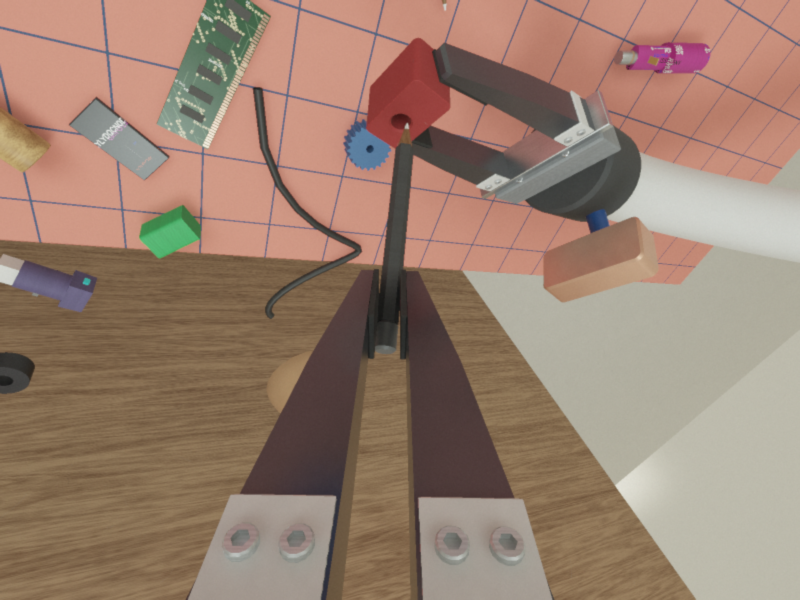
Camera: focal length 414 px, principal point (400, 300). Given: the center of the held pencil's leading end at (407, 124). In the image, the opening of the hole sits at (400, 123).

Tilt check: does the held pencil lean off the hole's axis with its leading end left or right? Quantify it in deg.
3 degrees right
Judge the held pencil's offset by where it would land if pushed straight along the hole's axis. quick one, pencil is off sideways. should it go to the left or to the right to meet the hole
to the left
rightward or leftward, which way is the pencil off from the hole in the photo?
rightward
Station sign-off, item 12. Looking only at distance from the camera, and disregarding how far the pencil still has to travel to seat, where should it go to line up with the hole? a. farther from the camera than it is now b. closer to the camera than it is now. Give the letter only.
a
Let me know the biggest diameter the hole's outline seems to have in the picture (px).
20
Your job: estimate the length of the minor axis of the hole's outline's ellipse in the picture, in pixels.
16
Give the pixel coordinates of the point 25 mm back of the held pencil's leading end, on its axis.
(402, 167)
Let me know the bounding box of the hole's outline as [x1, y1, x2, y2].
[390, 115, 410, 130]
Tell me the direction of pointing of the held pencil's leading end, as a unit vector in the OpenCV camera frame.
[0.08, -0.92, 0.39]
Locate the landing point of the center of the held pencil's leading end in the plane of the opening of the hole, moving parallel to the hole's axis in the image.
(407, 120)
